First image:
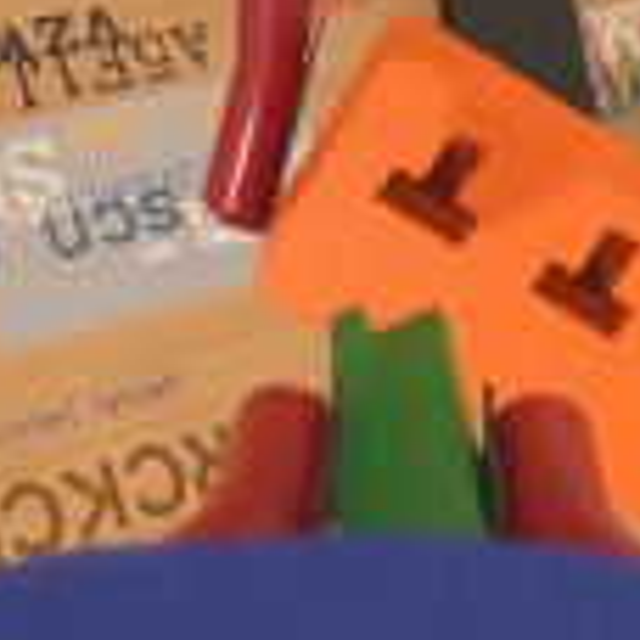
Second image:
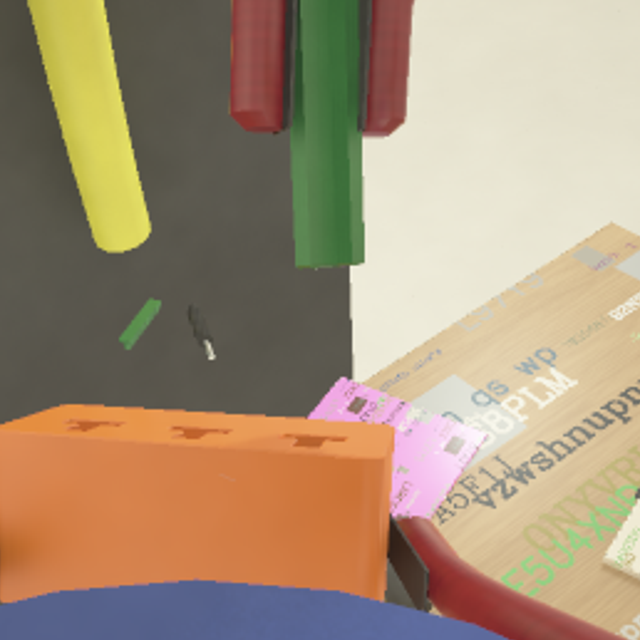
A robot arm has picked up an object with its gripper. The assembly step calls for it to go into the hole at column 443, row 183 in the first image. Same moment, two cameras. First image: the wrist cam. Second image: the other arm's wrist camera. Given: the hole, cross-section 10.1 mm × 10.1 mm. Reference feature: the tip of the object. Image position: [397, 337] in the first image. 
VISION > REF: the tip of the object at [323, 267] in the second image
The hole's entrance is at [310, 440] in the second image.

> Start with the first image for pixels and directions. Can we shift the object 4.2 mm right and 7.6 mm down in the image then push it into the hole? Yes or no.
No. That move goes the wrong way. Swing the object's back end 4° left and 2° up in the image, pivoting on its tip. Twist it 34° counterclockwise, as seen from its back end. Move the object 4.2 mm right and 7.6 mm up in the image. Then slide it straight in.
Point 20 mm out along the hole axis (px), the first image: [444, 236]
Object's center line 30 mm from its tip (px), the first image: [418, 484]
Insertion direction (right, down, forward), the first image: [0.02, -0.26, 0.96]
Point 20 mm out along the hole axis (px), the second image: [316, 308]
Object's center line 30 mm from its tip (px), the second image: [315, 64]
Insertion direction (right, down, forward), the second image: [-0.01, 0.98, 0.20]
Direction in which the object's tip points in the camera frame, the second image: [0.07, 0.98, 0.17]
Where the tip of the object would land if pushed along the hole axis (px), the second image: [316, 430]
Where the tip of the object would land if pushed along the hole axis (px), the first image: [402, 255]
